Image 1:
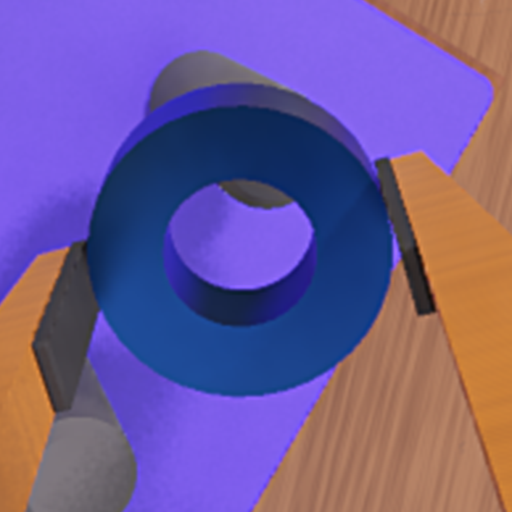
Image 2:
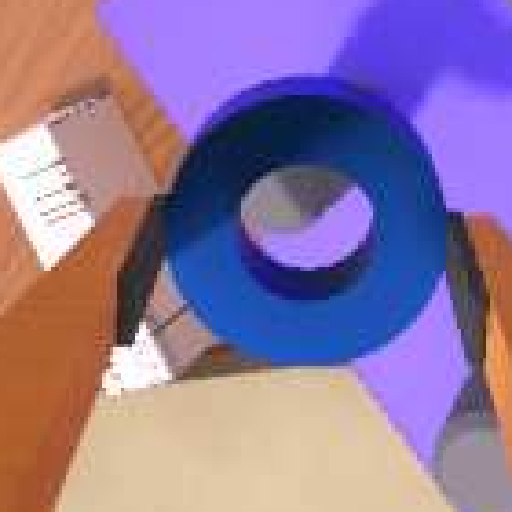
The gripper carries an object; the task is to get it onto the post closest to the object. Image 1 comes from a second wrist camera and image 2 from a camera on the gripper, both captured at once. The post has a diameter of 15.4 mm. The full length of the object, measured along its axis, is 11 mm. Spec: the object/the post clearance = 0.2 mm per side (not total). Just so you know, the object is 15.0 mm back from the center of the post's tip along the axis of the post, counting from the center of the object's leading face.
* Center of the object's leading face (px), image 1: [241, 221]
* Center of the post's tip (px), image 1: [274, 150]
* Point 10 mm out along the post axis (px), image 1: [298, 166]
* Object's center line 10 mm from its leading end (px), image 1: [239, 250]
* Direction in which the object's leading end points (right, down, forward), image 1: [0.03, -0.18, 0.98]
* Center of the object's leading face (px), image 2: [307, 204]
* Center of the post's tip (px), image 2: [273, 181]
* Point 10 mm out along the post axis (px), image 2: [247, 201]
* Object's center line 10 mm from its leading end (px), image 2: [305, 231]
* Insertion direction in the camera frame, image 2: [0.31, -0.15, 0.94]
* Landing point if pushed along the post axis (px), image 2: [341, 174]
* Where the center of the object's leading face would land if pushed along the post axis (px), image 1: [208, 192]

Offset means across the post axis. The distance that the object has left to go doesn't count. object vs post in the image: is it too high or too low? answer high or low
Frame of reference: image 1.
low

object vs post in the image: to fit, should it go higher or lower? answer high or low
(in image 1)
high

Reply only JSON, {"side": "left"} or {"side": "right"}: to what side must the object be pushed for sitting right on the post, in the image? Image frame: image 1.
{"side": "right"}

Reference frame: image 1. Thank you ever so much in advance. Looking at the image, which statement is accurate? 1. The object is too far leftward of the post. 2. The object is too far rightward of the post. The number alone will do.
1

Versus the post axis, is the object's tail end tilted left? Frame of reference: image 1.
Yes
